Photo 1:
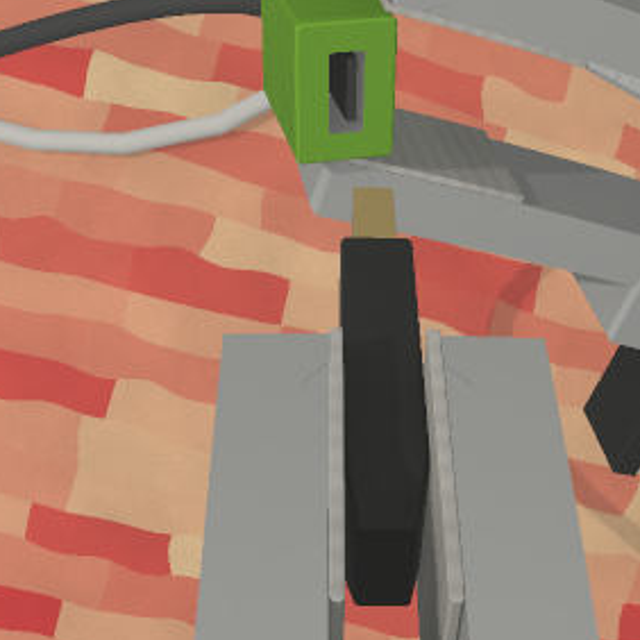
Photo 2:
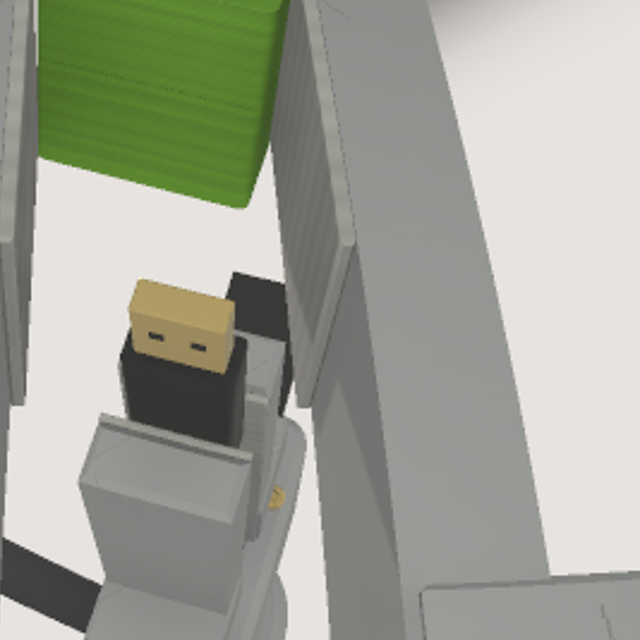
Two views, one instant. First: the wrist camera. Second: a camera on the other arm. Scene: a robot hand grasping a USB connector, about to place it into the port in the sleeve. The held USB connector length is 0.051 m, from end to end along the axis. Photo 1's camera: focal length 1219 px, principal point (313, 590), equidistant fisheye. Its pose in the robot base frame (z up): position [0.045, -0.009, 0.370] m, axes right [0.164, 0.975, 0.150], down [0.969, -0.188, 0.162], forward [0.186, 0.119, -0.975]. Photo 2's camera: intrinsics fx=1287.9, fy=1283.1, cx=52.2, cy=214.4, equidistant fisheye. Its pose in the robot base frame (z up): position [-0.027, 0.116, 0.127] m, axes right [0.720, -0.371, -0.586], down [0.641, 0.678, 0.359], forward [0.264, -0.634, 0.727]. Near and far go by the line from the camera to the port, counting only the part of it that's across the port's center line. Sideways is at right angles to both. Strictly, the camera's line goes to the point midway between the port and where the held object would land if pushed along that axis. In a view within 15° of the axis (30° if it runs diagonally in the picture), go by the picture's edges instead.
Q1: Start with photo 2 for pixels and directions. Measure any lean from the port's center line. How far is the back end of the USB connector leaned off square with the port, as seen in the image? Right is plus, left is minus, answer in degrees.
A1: 5°
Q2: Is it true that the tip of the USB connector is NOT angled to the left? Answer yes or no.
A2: no
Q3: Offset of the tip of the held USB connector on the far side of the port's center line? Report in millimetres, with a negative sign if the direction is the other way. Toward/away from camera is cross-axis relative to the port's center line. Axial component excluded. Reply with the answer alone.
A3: 3.7
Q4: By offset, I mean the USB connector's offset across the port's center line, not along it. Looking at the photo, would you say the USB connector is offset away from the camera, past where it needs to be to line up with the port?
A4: Yes
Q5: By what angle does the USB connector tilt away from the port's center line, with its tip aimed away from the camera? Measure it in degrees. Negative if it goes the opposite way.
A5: -13
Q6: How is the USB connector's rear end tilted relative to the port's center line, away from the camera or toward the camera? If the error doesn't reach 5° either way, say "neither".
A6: Away
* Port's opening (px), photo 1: (346, 93)
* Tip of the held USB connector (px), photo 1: (371, 229)
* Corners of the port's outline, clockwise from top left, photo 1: (329, 53), (365, 50), (363, 131), (328, 134)
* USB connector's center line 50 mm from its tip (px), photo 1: (384, 560)
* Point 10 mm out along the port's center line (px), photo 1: (365, 125)
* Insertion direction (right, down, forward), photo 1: [-0.22, -0.73, 0.64]
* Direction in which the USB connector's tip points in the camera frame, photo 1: [0.01, -0.78, 0.63]
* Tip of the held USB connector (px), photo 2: (181, 304)
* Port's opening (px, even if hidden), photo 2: (159, 140)
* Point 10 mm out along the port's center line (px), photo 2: (153, 209)
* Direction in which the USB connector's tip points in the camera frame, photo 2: [-0.11, -0.52, -0.85]
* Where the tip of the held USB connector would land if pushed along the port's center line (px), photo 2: (204, 120)
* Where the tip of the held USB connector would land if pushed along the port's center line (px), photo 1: (313, 118)
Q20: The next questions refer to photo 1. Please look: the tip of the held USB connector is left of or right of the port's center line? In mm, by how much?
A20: Left, 5.5 mm
